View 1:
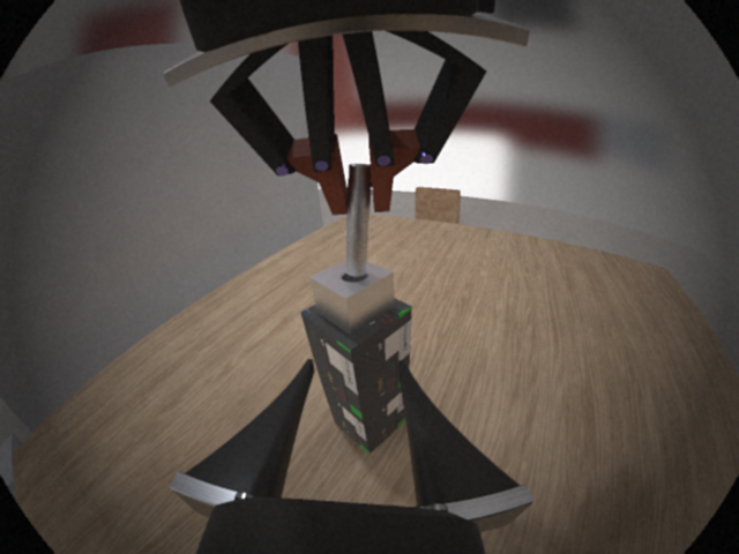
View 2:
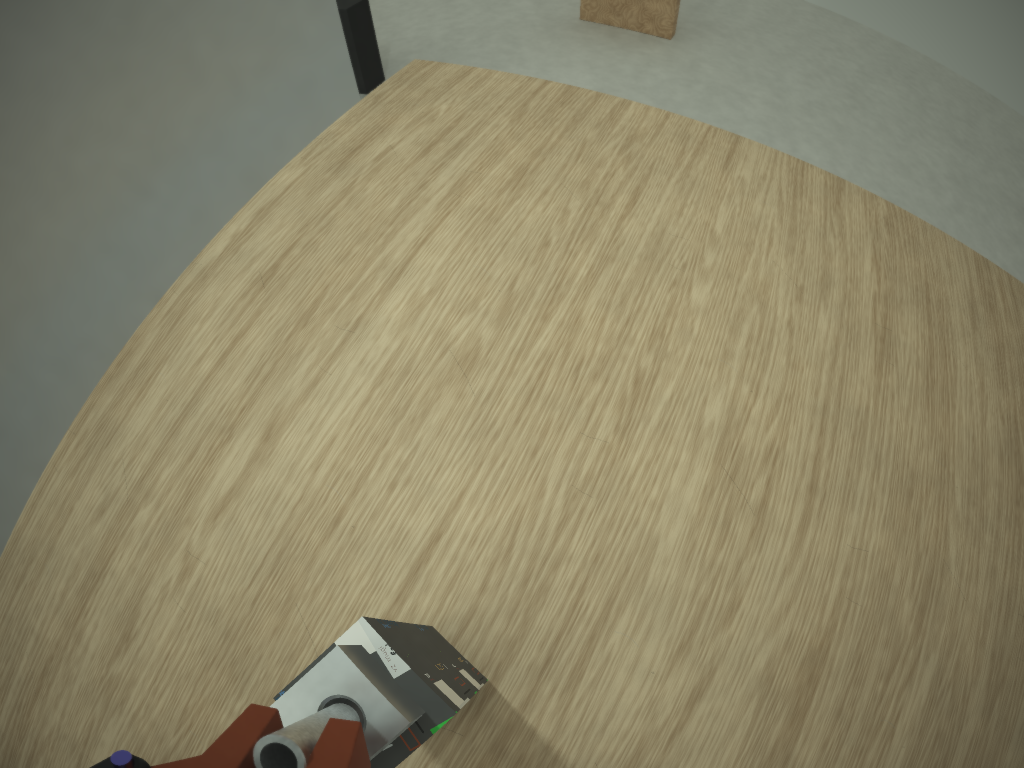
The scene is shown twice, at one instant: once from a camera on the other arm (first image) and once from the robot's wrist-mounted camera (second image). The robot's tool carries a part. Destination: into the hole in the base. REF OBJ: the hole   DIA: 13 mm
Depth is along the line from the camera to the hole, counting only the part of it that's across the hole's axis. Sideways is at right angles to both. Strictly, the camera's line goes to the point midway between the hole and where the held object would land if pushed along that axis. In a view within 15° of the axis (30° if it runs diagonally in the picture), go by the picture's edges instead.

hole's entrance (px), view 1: (354, 274)
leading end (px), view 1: (355, 271)
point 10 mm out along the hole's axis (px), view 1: (352, 256)
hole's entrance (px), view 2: (341, 719)
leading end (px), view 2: (341, 720)
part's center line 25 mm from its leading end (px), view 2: (317, 736)
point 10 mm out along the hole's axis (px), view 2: (328, 724)
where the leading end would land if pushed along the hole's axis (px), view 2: (344, 720)
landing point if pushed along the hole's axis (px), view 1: (356, 274)

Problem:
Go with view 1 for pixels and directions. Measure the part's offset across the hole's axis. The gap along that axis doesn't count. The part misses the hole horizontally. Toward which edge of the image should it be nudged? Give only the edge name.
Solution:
left

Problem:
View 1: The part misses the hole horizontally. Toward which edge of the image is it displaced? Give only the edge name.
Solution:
right

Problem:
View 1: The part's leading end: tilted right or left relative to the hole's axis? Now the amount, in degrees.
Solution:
7° left

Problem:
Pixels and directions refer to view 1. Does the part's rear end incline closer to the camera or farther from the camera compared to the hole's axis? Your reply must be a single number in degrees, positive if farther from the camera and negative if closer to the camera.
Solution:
-1

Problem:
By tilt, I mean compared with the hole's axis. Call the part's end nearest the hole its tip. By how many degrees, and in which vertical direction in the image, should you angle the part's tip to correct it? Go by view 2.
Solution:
3° down

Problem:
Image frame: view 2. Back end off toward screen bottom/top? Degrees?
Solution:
Toward screen bottom, 3°
